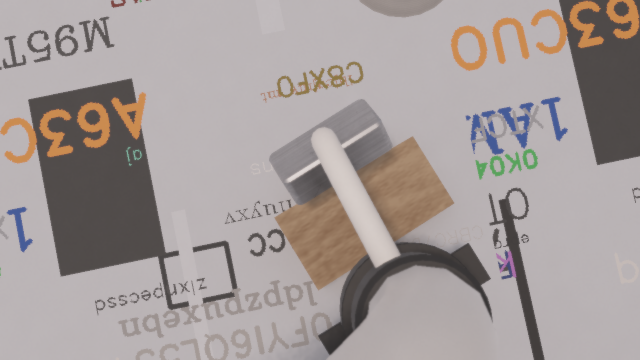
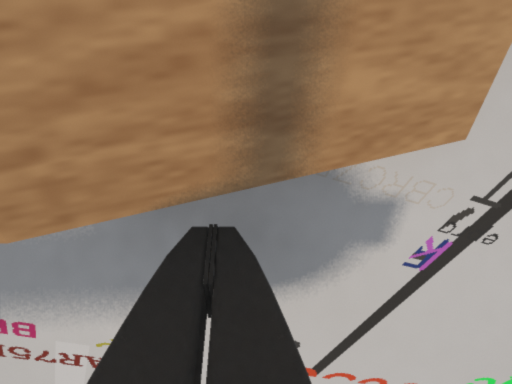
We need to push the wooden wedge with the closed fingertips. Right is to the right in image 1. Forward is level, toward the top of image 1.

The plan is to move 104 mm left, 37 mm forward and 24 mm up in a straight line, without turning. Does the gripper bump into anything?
Yes.
